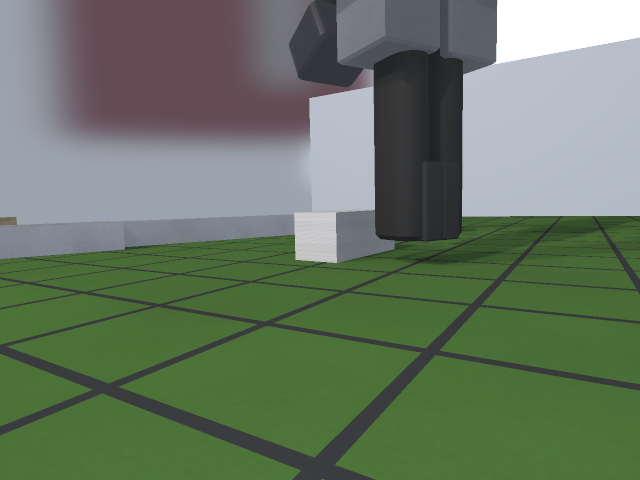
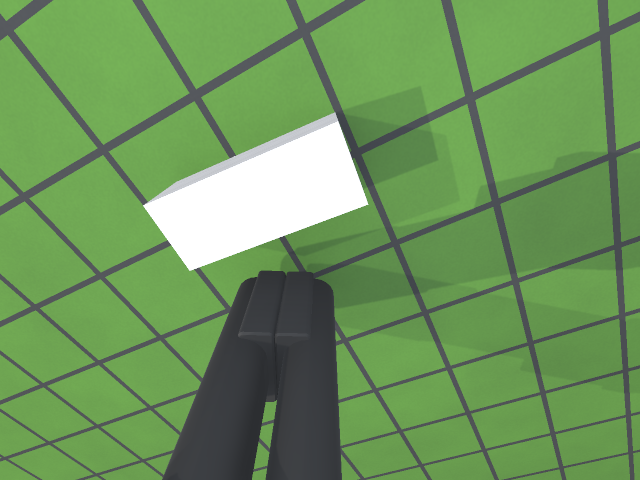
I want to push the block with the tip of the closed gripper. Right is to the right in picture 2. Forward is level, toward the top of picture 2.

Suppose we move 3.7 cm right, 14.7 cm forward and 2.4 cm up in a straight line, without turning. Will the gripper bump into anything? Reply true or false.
true
